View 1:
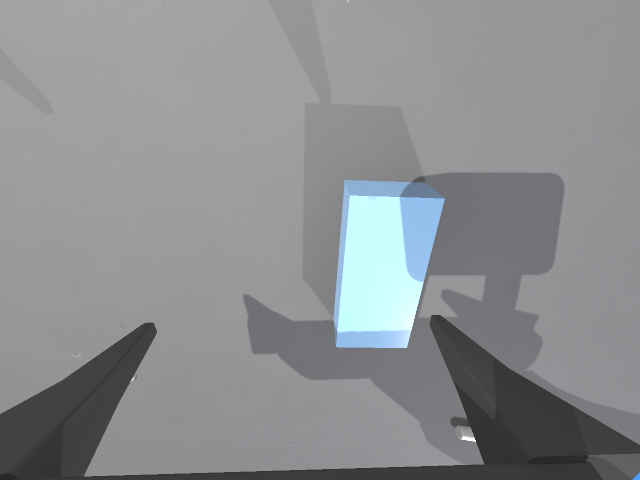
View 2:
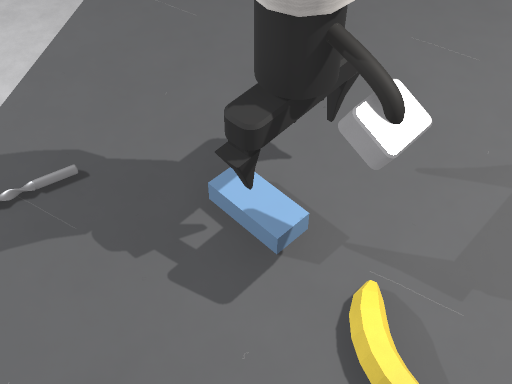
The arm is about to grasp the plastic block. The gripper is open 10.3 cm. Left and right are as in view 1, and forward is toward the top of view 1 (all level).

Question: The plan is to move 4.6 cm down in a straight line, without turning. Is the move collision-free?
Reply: No
